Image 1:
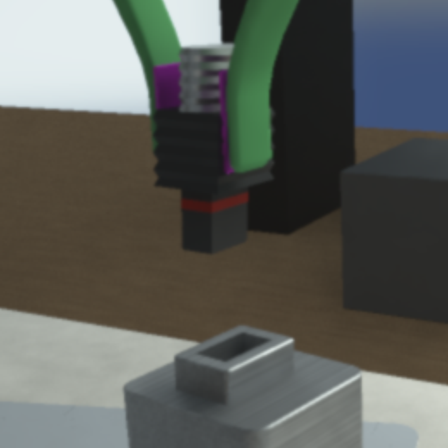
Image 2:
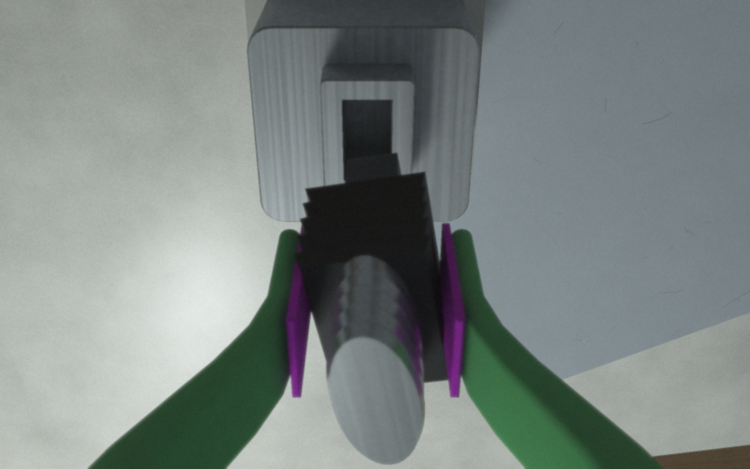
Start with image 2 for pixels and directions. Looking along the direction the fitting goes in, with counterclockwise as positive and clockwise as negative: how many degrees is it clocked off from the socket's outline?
10°

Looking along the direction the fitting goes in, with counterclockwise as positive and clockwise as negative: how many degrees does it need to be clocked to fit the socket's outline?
-10°

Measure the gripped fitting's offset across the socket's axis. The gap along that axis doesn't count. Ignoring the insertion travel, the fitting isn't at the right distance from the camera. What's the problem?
It's too close to the camera.

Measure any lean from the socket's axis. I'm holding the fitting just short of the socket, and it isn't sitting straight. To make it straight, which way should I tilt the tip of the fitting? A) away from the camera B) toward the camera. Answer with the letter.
A

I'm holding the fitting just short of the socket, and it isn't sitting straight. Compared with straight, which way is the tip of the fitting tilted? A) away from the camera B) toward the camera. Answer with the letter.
B

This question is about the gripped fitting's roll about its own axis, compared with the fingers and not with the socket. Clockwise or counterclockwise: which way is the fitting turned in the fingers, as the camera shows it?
counterclockwise

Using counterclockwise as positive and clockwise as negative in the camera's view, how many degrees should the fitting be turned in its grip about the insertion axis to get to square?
-10°

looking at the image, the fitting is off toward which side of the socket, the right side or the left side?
the right side

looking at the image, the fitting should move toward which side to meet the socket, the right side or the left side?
the left side

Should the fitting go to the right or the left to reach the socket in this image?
The left
